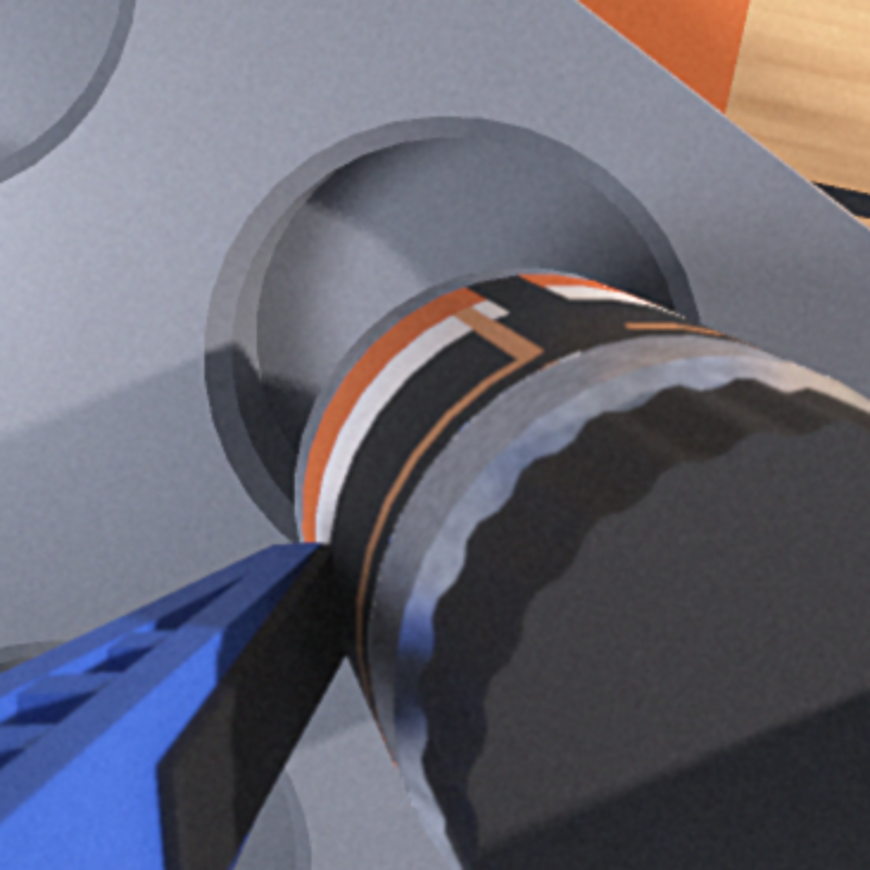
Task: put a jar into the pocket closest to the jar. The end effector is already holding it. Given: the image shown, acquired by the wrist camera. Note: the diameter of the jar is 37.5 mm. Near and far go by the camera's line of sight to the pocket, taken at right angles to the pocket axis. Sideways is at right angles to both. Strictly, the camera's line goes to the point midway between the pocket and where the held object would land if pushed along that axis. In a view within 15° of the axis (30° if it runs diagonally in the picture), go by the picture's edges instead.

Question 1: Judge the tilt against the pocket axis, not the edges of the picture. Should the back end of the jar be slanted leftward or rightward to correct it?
It should be slanted leftward.

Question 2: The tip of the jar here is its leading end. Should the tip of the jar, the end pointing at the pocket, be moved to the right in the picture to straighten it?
Yes

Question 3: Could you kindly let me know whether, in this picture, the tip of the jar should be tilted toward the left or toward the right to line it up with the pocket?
The tip should be tilted toward the right.

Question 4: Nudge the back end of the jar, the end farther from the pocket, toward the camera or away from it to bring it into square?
Away from it

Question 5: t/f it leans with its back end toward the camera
true

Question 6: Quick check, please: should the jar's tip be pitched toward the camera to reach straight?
Yes

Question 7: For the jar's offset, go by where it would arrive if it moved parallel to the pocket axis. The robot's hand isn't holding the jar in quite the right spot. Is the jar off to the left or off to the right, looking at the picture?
It's off to the right.

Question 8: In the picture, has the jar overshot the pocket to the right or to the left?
It has overshot to the right.

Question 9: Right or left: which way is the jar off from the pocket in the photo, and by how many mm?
Right, 8.1 mm

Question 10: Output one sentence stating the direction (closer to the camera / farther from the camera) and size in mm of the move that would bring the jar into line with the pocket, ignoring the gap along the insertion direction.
Move it 5.6 mm closer to the camera.

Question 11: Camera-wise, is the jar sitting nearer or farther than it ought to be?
farther

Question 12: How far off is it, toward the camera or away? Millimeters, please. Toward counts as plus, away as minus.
-5.6 mm
